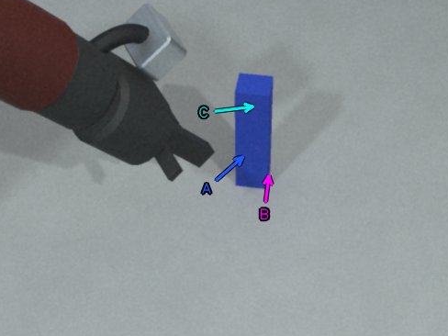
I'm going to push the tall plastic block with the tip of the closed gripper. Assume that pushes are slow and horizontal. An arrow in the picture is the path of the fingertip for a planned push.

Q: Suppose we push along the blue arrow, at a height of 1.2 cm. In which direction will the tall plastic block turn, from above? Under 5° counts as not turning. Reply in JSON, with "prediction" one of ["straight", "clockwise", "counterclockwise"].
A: {"prediction": "clockwise"}
